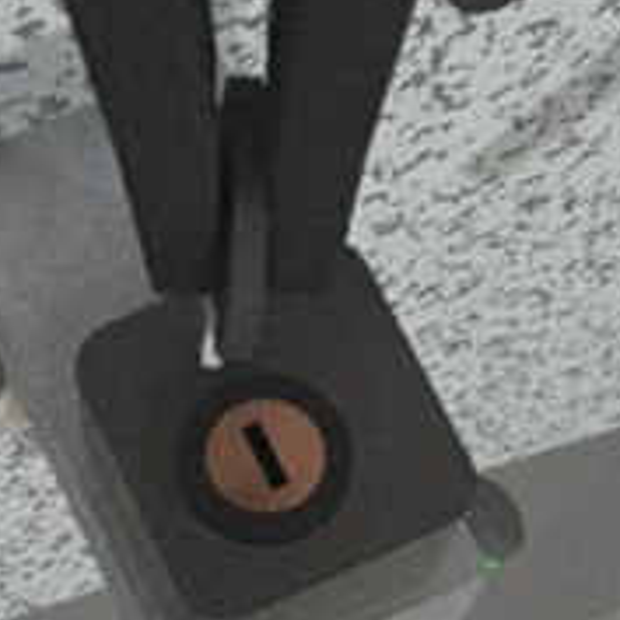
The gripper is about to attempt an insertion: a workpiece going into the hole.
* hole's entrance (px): [265, 455]
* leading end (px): [209, 339]
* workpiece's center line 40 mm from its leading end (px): [242, 199]
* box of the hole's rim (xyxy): [239, 419, 291, 492]
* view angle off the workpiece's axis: 20°
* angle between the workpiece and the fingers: 11°
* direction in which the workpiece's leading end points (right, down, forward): [-0.09, 0.18, 0.98]
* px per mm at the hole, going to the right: 8.1
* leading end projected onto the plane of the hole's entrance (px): [207, 386]
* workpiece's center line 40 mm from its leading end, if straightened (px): [217, 173]
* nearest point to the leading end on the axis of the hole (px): [271, 413]
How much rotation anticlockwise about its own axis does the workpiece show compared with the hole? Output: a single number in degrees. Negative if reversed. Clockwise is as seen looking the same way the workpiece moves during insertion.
-25
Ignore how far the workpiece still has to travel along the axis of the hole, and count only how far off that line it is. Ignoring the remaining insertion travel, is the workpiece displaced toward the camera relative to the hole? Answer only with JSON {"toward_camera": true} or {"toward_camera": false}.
{"toward_camera": false}
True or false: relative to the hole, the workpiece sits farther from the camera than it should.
True
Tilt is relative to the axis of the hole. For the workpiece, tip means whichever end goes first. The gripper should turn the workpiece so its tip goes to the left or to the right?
So the tip goes to the right.
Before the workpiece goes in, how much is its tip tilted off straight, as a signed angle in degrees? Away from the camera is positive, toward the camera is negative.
+3°
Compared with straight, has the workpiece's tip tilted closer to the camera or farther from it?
Farther from the camera.
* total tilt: 5°
